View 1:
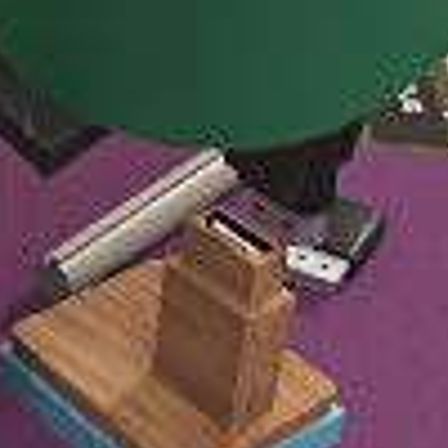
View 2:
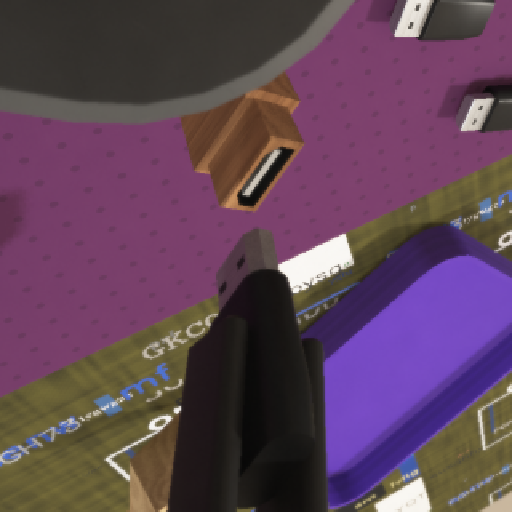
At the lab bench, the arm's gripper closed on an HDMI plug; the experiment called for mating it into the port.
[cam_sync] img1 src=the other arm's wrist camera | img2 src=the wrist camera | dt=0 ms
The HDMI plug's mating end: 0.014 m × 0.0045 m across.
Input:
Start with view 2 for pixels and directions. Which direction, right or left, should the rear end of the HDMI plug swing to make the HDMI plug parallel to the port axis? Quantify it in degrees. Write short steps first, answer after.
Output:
Tip at [240, 255]
30 mm back along its center line: [268, 464]
If it were straight, that would be at [302, 463]
The difference has a component of 31.2 px left
At about 8.15 px/mm, that's 31.2 / 8.15 = 3.8 mm
Its rear end leans asin(3.8 / 30) = 7° that way, so its tip points right
Answer: 7° right
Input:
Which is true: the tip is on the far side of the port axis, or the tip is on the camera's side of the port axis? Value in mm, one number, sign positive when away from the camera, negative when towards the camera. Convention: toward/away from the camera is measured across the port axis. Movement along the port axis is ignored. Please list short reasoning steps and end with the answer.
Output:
View 2: tip at [240, 255], port at [262, 176]
View 1: tip at [282, 228], port at [236, 234]
Let g be the gap along the axis, d the offset away from view 2's camera, and s the offset to the right in view 2
s ≈ -8.0 mm
In view 2 it looks 10.2 mm out along the axis: 0.8 g + 0.6 d + 0.03 s = 10.2
In view 1 it looks 7.4 mm across the axis (right is positive): 1.0 d - 0.07 s = 7.4
Solving: g = 7.9 mm, d = 6.8 mm
Answer: 6.8
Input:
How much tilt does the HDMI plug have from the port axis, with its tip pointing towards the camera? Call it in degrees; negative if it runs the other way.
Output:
-7
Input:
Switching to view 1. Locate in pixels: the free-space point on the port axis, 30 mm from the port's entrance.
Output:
[260, 86]
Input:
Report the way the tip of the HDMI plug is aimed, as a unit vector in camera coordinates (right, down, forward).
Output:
[0.16, 0.69, 0.70]
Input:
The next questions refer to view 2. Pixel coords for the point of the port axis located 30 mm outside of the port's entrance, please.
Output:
[327, 348]
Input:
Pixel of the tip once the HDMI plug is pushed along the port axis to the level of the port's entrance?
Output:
[229, 216]
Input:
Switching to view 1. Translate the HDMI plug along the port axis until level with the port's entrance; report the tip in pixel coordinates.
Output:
[275, 265]
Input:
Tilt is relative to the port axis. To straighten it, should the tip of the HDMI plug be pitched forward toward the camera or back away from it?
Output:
The tip should be pitched forward toward the camera.
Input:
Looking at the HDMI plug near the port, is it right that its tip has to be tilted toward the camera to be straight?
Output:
Yes
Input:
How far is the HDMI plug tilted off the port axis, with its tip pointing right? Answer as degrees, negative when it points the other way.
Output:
6
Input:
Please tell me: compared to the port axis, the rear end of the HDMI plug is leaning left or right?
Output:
left
